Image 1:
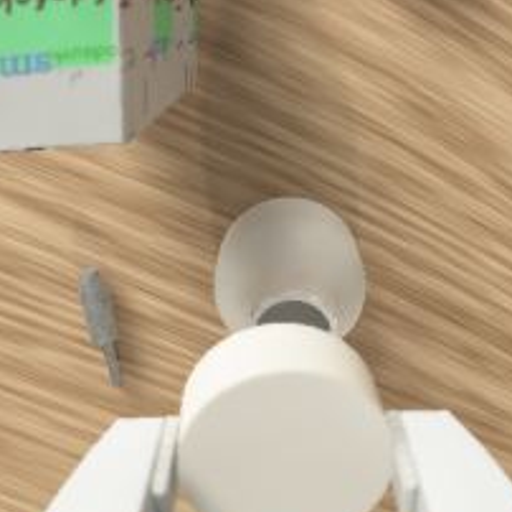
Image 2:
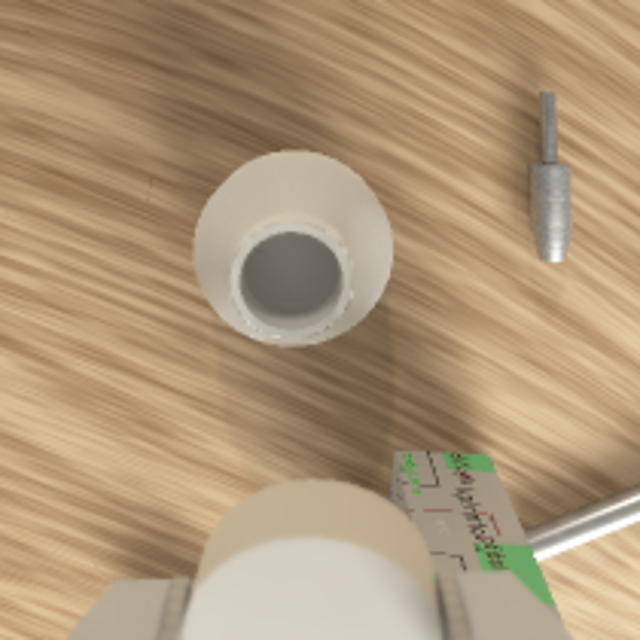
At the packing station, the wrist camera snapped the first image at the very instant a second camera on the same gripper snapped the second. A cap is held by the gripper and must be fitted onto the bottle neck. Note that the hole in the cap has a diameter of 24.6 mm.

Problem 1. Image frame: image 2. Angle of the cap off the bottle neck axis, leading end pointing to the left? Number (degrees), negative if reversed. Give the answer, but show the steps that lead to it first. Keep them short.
Leading end at (316, 582)
10 mm back along its center line: (313, 632)
If it were straight, that would be at (318, 632)
The difference has a component of 5.2 px to the left
At about 8.96 px/mm, that's 5.2 / 8.96 = 0.6 mm
Its back end leans asin(0.6 / 10) = 3° that way, so its leading end points to the right
So: -3
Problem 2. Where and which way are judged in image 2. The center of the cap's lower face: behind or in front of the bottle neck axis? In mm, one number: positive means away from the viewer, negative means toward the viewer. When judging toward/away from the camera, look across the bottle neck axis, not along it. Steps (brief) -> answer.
Image 2: leading end at (316, 582), bottle neck at (291, 281)
Image 1: leading end at (280, 411), bottle neck at (292, 335)
Let g be the gap along the axis, d the offset away from image 2's camera, and s the offset to the right in image 2
s ≈ 3.8 mm
In image 2 it looks 35.5 mm out along the axis: 0.22 g + 0.97 d - 0.06 s = 35.5
In image 1 it looks 10.8 mm out along the axis: 0.45 g - 0.89 d - 0.06 s = 10.8
Solving: g = 67.2 mm, d = 21.6 mm
So: 21.6
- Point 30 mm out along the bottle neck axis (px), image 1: (296, 400)
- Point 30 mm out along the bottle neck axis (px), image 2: (288, 325)
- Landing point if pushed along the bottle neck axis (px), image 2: (310, 389)
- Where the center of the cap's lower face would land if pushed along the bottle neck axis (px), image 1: (277, 252)
